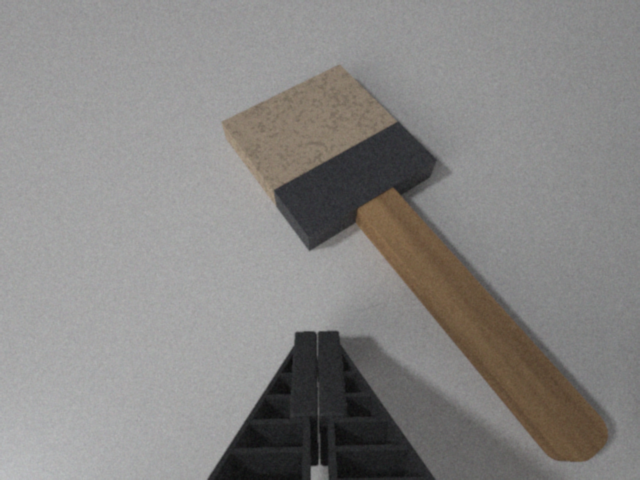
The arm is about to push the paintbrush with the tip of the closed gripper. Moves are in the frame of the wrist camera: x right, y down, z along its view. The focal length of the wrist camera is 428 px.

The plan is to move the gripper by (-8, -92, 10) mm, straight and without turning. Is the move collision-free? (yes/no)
yes
